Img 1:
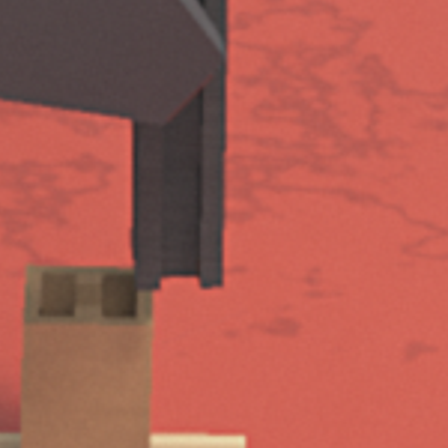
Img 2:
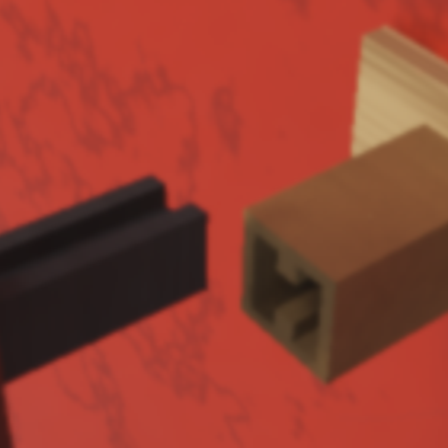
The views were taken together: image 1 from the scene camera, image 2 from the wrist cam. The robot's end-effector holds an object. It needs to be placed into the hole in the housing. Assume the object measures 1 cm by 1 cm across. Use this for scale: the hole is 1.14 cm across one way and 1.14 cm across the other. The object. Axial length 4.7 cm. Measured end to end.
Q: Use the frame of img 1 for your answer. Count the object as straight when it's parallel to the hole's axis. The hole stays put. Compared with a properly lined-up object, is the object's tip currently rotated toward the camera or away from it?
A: The tip is rotated 3° away from the camera.

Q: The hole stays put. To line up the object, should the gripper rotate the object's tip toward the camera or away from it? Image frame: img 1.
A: Rotate the tip 3° toward the camera.

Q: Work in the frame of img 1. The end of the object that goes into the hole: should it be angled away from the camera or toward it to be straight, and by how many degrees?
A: Toward the camera, 3°

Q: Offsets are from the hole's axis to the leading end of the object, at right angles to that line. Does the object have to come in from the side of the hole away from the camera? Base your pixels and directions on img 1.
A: No

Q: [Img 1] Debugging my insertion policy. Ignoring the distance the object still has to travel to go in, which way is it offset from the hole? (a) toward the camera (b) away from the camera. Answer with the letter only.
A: a

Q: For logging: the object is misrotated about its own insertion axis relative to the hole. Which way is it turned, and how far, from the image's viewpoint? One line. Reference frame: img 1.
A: counterclockwise 5 degrees

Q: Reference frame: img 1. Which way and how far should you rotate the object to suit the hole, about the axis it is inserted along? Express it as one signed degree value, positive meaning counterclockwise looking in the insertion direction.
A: -5°

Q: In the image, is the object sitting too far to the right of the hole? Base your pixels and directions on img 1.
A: Yes

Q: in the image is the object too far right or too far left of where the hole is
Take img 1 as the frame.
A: too far right

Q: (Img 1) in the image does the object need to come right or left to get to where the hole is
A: left
